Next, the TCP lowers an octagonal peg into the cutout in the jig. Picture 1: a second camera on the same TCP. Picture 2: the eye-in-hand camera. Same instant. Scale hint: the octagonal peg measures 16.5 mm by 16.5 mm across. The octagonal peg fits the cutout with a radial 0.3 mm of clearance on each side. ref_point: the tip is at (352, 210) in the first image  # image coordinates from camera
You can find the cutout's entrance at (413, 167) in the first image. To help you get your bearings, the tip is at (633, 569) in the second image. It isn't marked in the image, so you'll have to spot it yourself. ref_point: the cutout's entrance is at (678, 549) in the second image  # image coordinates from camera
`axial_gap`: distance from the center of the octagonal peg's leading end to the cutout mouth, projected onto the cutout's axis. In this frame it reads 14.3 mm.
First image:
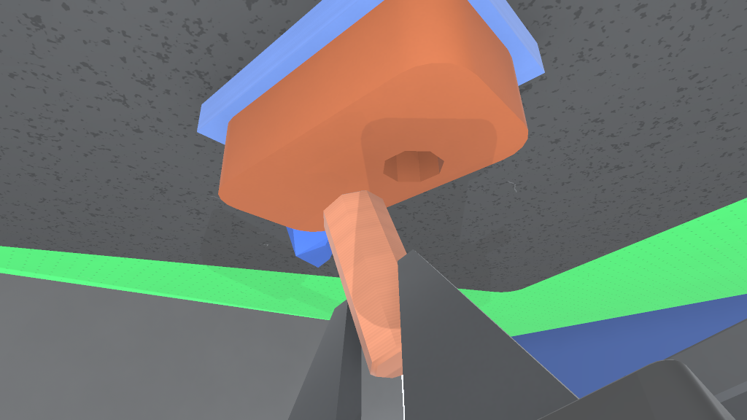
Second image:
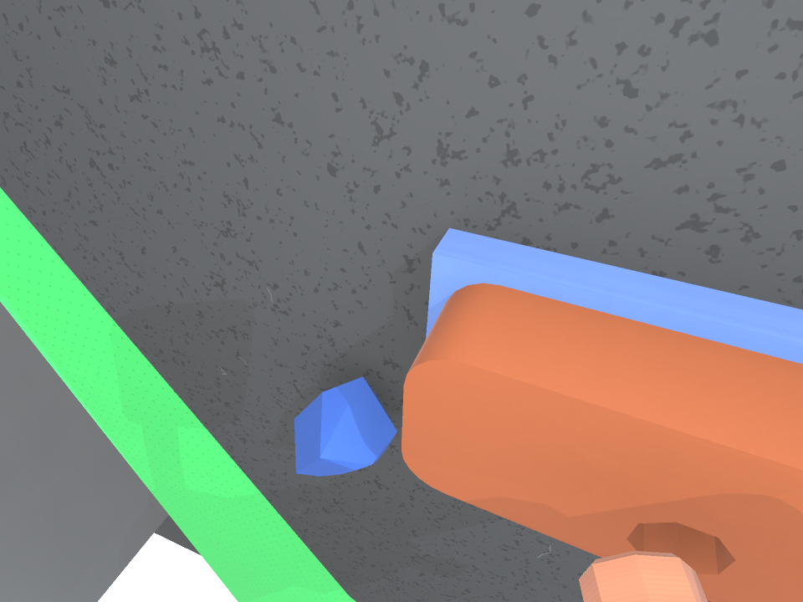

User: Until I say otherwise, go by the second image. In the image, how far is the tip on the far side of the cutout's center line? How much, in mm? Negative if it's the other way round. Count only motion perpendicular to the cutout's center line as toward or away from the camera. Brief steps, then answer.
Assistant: The second image: tip at (633, 569), cutout at (678, 549)
The first image: tip at (352, 210), cutout at (413, 167)
Let g be the gap along the axis, d the offset away from the second image's camera, and s the offset to the right in the second image
s ≈ -7.1 mm
In the second image it looks 4.4 mm out along the axis: 0.87 g + 0.49 d + 0.02 s = 4.4
In the first image it looks -17.5 mm across the axis (right is positive): 0.81 d + 0.58 s = -17.5
Solving: g = 14.5 mm, d = -16.5 mm
Answer: -16.5
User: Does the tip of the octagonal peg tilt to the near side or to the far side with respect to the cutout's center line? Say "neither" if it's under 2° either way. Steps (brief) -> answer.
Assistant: If it were straight, the octagonal peg would be seen about 64° from end-on
It's seen about 72° from end-on
Its tail end leans 72 - 64 = 8° to the far side, so its tip points to the near side
Answer: near side
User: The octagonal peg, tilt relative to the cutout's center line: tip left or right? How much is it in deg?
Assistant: left, 19°
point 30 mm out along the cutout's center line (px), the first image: (420, 264)
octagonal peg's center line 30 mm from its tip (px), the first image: (387, 304)
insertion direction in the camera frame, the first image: [-0.03, -0.90, 0.44]
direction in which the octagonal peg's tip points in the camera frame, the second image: [0.04, -0.66, 0.75]
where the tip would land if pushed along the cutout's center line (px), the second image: (635, 492)
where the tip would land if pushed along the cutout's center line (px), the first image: (351, 165)
